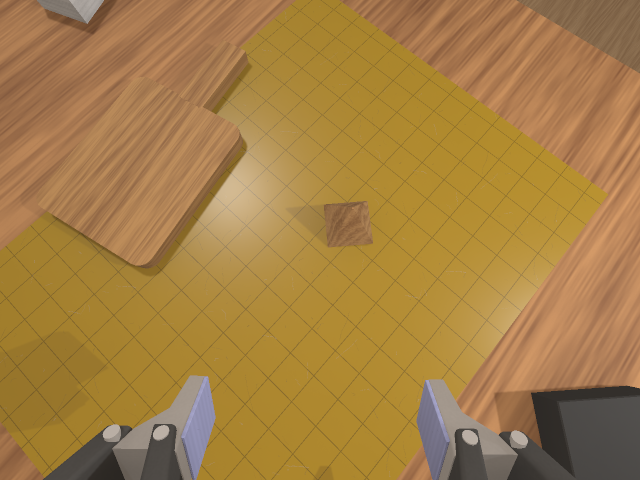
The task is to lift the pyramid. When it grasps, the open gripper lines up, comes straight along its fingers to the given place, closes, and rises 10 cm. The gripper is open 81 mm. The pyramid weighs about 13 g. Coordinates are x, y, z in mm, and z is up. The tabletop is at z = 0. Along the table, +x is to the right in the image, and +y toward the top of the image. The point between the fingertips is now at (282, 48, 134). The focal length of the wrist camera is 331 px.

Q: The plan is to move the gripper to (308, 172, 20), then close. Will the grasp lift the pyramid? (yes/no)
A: yes

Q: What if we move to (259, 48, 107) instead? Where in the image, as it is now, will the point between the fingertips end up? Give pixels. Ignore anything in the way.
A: (267, 386)

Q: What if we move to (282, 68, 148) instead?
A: (316, 346)

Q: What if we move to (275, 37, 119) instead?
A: (301, 418)

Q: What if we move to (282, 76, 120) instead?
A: (316, 324)

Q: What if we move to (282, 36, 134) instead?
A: (316, 434)

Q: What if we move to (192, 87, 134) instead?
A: (101, 297)

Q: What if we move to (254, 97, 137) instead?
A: (249, 273)
